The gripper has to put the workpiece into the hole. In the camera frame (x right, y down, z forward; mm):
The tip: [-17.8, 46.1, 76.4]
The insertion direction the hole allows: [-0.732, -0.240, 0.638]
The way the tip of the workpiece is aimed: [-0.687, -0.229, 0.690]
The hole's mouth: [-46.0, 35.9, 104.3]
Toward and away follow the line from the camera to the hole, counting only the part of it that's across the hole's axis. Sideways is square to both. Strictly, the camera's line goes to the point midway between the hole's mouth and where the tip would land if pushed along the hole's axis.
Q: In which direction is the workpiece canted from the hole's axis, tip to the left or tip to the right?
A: right
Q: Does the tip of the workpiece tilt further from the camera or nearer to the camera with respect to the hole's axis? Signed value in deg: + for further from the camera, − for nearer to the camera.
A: 3
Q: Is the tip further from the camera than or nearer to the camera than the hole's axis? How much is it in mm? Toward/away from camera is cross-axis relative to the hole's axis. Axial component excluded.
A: nearer, 1.3 mm
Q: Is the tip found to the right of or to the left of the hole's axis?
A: left
